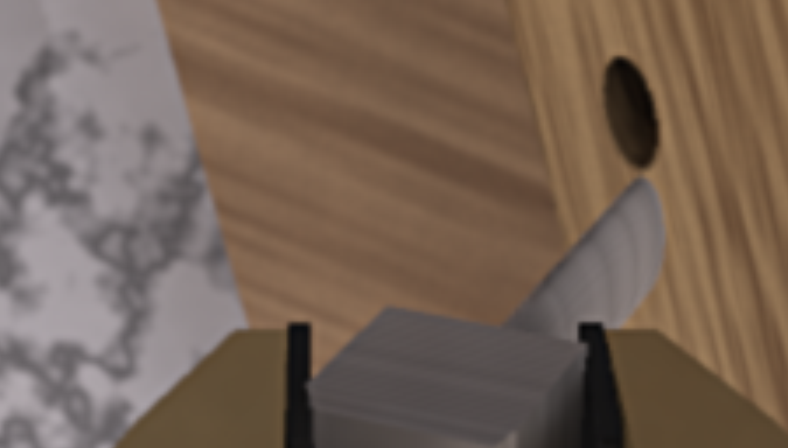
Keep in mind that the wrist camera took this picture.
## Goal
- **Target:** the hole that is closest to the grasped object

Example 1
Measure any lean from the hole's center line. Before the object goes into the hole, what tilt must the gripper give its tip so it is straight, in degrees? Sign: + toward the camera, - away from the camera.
-4°
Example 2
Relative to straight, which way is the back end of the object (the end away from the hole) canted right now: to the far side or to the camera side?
Far side
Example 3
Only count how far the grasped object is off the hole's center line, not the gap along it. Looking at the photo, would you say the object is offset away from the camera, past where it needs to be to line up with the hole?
Yes
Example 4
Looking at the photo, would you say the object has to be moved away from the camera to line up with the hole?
No
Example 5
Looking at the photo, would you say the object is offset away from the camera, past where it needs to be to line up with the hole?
Yes
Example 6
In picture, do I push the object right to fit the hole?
No
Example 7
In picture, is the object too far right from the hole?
Yes
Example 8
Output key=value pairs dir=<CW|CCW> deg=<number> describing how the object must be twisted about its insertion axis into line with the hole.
dir=CCW deg=14
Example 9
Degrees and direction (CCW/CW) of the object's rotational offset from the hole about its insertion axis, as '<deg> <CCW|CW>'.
14 CW
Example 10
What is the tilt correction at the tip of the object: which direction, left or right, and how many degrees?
Left, 14°
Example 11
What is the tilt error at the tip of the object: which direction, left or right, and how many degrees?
Right, 14°
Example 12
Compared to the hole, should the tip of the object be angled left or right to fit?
Left.
